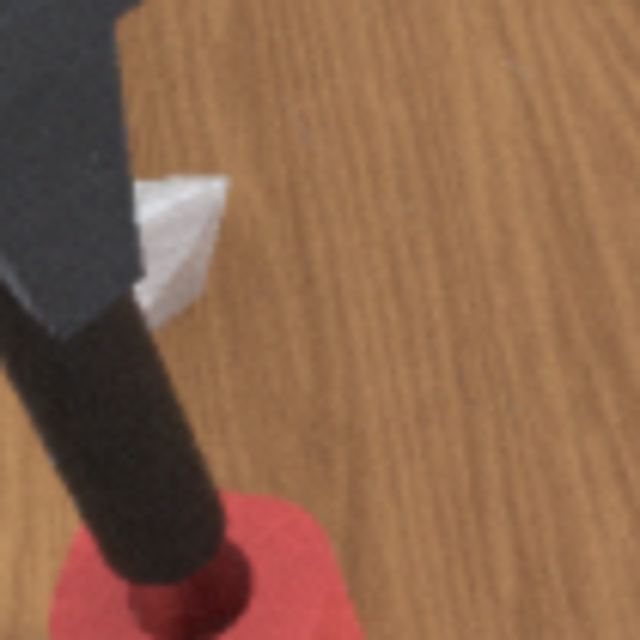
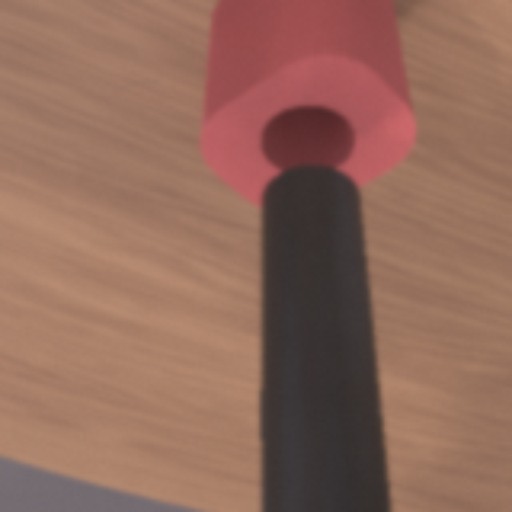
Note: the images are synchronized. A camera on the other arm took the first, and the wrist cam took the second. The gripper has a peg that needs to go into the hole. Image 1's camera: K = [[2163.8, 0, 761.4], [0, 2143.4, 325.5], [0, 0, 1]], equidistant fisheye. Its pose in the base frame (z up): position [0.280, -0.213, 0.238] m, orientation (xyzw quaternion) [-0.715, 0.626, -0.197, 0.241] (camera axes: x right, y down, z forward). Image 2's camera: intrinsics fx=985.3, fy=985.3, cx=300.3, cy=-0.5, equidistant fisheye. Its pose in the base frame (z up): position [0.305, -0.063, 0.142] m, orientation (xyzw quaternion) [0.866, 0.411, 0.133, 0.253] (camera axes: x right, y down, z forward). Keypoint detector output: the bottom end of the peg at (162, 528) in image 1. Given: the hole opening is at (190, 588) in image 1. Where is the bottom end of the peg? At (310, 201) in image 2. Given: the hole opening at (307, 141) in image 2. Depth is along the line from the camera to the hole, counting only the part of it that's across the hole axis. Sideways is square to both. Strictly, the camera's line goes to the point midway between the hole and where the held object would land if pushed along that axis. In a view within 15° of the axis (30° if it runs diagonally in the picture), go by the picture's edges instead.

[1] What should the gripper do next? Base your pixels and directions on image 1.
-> It's lined up and straight, so guide it straight in.
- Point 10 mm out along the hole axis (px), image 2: (309, 184)
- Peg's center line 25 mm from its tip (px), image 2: (317, 331)
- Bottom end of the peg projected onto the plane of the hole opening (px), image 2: (308, 142)
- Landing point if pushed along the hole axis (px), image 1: (190, 587)
